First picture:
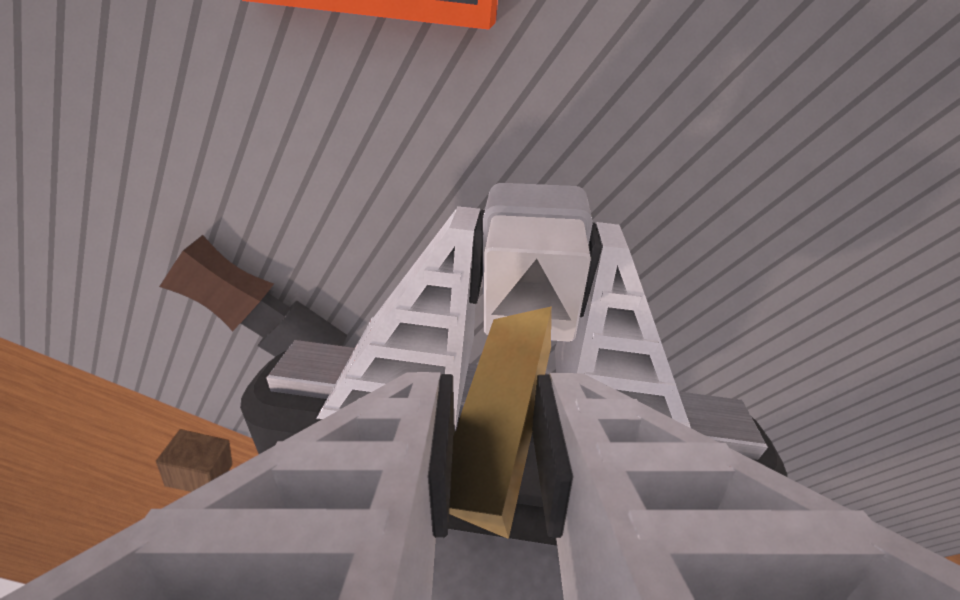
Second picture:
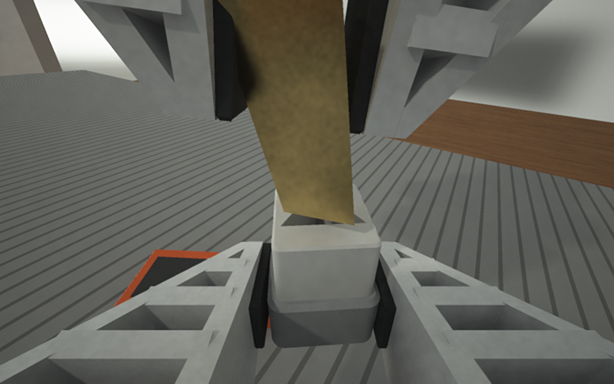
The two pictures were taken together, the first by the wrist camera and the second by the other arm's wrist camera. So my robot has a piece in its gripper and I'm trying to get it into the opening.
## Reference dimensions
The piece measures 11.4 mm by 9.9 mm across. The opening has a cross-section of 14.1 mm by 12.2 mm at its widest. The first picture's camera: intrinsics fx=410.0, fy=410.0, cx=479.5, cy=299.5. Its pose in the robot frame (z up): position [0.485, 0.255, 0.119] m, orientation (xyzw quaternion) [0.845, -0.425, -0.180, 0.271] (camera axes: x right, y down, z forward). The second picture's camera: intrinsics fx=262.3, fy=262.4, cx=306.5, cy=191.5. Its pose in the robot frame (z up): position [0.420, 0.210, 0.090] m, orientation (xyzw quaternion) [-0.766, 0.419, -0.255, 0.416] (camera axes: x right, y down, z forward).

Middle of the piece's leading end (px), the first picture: (531, 325)
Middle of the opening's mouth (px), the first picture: (532, 299)
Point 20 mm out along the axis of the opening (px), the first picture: (530, 392)
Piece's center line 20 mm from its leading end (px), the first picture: (500, 439)
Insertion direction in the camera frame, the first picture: [0.11, -0.61, 0.79]
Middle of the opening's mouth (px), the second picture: (321, 210)
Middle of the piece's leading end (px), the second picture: (324, 202)
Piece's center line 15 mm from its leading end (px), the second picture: (309, 118)
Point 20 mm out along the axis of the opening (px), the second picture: (325, 89)
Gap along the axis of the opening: 3 mm
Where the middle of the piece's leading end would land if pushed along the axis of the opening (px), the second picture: (323, 219)
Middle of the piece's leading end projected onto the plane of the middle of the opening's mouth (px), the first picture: (531, 312)

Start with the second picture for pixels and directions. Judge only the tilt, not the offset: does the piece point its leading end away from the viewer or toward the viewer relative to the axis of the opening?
Away

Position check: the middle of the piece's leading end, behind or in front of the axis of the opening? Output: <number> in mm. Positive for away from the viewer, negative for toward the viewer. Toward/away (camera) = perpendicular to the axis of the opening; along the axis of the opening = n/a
-3

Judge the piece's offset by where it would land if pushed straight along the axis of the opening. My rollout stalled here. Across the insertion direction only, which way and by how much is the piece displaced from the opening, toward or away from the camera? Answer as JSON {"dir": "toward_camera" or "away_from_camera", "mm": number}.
{"dir": "toward_camera", "mm": 3}

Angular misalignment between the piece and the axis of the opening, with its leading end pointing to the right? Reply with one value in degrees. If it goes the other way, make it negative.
8.3

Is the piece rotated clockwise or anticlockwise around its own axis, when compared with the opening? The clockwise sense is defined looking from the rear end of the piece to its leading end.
Clockwise

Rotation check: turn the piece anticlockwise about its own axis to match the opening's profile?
Yes

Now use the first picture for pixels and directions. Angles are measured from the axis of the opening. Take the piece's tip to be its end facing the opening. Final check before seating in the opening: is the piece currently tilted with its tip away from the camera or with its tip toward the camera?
It is tilted with its tip 12.3° toward the camera.

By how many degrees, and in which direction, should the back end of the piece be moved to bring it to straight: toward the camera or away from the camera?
12.3°, toward the camera
